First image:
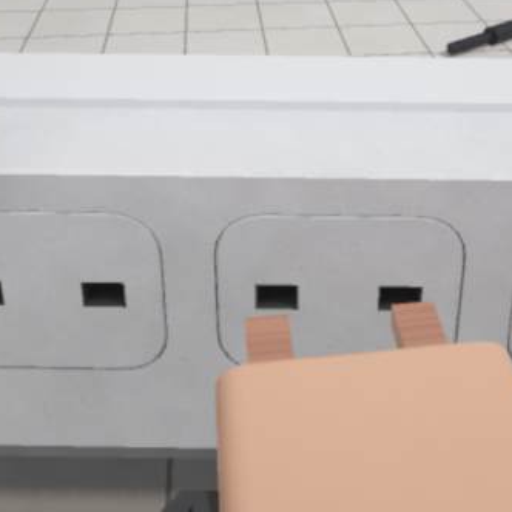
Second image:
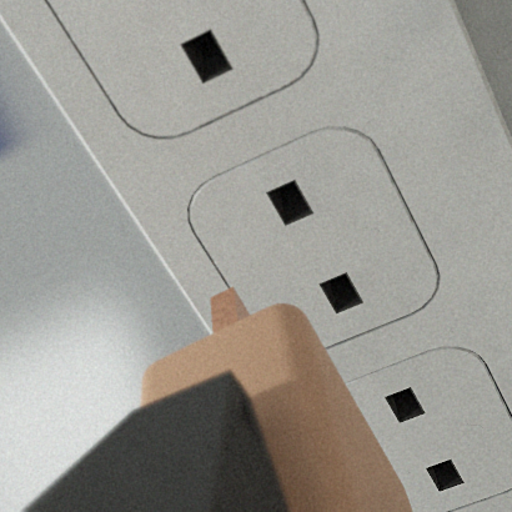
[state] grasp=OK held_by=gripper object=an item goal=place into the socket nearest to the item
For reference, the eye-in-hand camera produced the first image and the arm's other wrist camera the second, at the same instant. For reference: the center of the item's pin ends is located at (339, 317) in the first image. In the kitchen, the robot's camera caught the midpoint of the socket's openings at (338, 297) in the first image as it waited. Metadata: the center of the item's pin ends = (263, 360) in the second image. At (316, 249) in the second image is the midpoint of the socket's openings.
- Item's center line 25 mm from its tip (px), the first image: (372, 468)
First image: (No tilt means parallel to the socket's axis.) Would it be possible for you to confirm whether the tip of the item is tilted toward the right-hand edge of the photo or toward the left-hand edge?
It is tilted toward the left-hand edge.
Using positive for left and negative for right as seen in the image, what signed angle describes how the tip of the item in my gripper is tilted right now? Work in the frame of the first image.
7.6°
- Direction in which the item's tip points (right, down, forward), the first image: [-0.13, -0.46, 0.88]
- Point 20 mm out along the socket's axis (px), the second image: (336, 329)
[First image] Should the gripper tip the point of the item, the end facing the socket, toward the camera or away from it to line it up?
Away from it
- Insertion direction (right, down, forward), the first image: [0.01, -0.39, 0.92]
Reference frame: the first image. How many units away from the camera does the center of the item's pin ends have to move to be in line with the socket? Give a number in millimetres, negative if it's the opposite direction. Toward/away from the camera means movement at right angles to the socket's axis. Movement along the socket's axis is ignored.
+13
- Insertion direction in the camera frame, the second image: [0.00, -0.40, 0.92]
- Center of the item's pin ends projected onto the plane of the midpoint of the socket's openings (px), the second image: (253, 279)
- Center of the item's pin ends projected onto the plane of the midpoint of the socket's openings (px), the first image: (335, 238)
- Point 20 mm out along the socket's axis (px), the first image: (342, 383)
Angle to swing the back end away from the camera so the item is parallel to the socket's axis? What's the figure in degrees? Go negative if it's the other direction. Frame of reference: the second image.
+9.0
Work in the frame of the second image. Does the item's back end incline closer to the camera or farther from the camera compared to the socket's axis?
Closer
